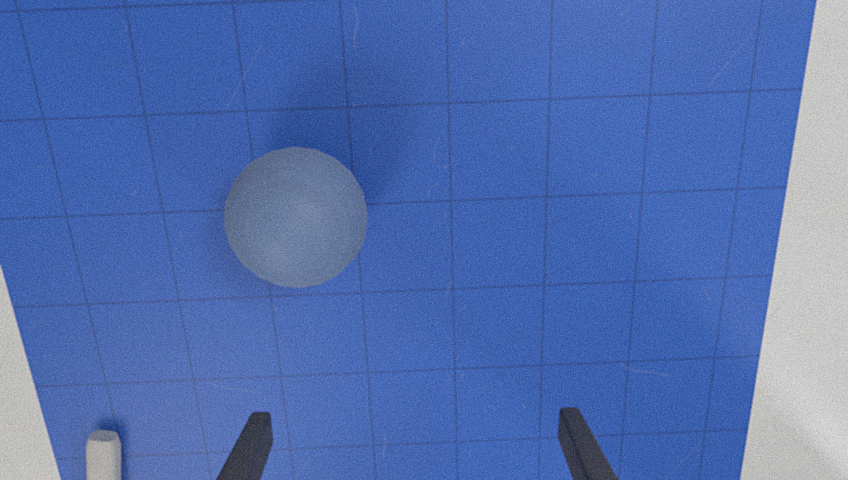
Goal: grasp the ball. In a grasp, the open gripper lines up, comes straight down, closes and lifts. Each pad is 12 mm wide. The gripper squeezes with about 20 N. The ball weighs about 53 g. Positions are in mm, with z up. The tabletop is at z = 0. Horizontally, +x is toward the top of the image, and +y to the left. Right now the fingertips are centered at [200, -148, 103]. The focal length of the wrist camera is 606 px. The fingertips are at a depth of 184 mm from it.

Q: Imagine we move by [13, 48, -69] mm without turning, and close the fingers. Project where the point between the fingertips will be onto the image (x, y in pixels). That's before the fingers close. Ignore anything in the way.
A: [296, 294]

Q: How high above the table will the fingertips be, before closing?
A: 34 mm

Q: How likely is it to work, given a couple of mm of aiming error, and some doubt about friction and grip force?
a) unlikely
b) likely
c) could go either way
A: a

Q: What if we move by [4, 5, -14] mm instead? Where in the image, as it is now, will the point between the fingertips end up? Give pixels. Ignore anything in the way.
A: [398, 389]

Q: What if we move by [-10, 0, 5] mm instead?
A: [416, 463]

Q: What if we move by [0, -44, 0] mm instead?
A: [558, 424]

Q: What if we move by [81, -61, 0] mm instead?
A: [648, 162]

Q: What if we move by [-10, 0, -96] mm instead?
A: [414, 317]
